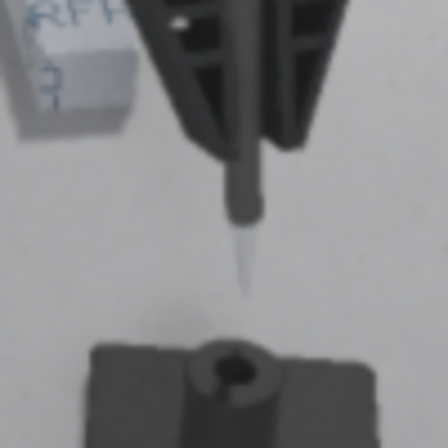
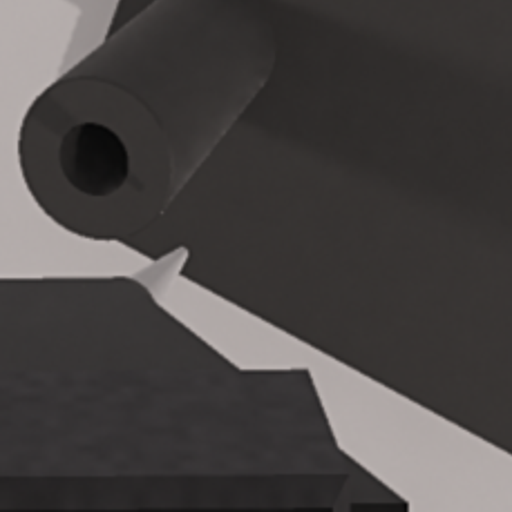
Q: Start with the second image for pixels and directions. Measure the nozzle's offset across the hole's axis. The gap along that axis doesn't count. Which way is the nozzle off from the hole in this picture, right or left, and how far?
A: Right, 12.6 mm
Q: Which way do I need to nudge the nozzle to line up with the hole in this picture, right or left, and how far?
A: Left, 12.6 mm
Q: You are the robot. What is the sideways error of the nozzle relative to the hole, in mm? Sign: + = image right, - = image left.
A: +12.6 mm
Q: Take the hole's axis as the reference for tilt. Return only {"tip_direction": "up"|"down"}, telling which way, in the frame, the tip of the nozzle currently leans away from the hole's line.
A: {"tip_direction": "down"}
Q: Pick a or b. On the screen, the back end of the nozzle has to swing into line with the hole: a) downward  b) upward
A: a
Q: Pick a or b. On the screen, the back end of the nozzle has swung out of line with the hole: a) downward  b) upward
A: b
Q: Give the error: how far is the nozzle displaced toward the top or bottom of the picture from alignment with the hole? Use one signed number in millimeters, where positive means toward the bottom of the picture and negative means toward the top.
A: +6.2 mm
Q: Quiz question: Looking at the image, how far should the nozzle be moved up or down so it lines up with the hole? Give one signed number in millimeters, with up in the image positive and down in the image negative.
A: +6.2 mm
